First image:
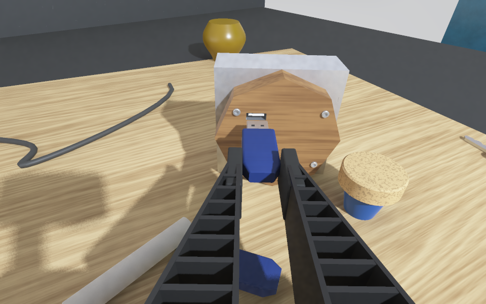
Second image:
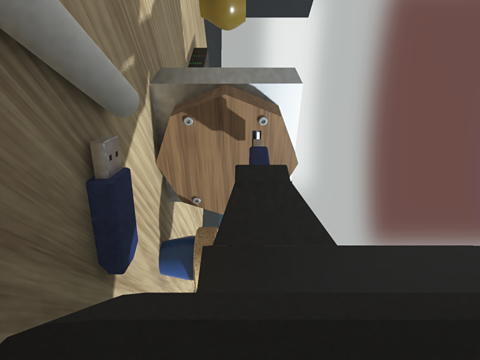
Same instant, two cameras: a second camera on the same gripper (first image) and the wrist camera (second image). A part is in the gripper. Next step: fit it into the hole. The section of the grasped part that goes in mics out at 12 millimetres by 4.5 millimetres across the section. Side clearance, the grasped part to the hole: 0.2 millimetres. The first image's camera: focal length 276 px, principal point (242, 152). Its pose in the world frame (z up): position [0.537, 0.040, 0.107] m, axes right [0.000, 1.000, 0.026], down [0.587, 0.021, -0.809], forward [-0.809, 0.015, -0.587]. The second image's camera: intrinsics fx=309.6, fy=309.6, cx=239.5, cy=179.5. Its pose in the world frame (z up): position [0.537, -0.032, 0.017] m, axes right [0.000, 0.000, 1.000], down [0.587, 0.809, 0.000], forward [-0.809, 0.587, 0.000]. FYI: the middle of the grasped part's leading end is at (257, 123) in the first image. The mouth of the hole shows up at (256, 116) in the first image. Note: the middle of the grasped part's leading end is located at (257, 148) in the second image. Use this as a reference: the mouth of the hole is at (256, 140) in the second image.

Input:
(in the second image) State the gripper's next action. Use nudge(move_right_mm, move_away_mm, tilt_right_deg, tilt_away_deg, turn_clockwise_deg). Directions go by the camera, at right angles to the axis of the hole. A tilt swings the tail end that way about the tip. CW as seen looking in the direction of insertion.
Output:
nudge(0.1, -0.1, 0, 0, 0)
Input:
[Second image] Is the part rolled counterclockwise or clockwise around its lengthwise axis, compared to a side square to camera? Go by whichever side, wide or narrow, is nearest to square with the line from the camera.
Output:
Clockwise
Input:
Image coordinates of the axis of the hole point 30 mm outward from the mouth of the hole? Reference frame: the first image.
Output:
(258, 144)
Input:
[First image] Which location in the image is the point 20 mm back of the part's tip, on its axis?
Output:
(258, 143)
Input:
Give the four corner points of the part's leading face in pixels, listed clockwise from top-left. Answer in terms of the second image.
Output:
(253, 138), (261, 138), (260, 158), (252, 158)
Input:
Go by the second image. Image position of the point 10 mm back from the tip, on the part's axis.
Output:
(257, 159)
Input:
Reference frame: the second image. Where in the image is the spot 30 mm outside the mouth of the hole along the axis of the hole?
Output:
(259, 171)
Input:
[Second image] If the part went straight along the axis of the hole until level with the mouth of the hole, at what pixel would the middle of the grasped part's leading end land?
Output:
(256, 140)
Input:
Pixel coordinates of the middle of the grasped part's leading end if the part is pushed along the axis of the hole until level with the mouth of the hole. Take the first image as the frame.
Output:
(256, 116)
